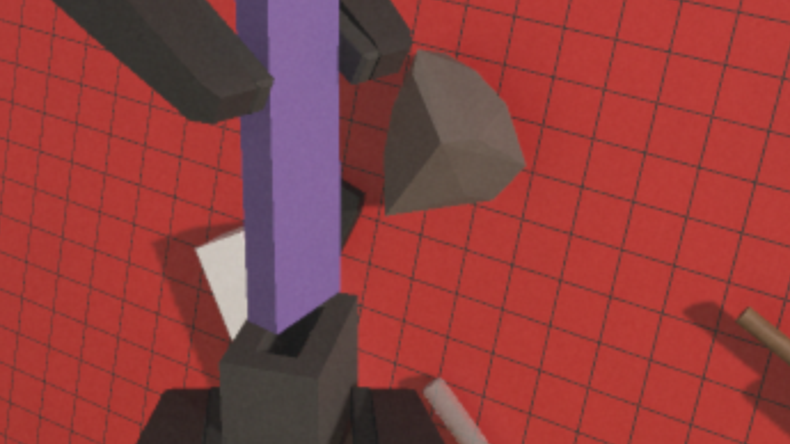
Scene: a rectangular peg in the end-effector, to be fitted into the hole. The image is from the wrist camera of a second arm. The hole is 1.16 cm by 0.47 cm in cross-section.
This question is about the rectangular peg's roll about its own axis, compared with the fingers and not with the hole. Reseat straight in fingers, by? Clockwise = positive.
+10.4°
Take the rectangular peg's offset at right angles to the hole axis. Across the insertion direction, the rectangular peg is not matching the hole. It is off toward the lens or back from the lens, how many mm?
Toward the lens, 5.0 mm.
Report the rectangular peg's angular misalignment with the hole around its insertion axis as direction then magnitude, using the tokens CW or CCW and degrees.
CW 23.4
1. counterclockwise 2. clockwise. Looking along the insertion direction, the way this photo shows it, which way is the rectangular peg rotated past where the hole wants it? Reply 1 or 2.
2
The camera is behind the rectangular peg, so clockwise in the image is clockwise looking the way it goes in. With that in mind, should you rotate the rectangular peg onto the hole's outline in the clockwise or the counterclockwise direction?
Rotate it in the counterclockwise direction.
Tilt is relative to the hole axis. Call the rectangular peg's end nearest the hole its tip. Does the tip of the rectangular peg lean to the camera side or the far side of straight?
It leans to the far side, by 2.4°.
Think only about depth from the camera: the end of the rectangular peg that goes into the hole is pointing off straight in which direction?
Away from the camera
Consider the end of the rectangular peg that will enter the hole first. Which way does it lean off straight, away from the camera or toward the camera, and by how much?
Away from the camera, 2.4°
